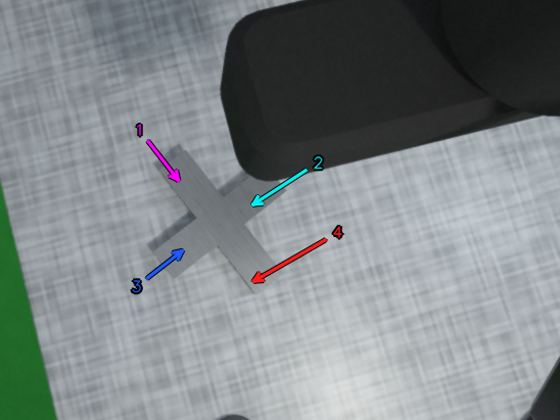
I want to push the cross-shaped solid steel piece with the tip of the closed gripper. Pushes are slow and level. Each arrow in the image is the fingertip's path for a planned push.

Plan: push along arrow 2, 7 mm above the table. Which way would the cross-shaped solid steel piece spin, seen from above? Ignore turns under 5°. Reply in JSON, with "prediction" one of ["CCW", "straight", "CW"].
{"prediction": "straight"}
